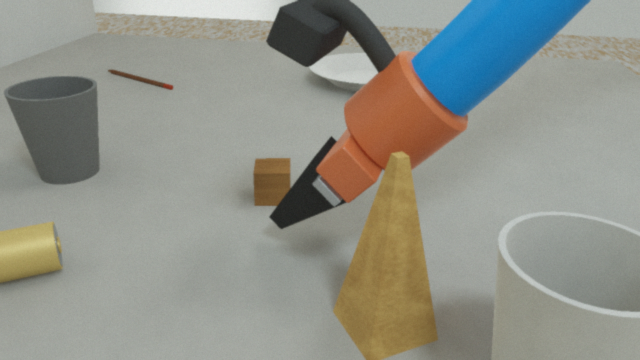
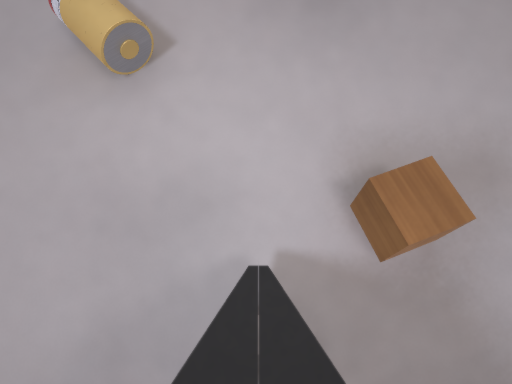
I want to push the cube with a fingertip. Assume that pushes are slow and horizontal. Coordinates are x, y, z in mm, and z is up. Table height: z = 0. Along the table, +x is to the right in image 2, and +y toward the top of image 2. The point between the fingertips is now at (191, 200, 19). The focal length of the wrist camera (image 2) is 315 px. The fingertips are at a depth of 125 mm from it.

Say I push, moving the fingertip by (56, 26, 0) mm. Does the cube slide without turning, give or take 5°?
Yes

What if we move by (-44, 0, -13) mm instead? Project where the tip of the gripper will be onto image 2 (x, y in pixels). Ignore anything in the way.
(156, 283)
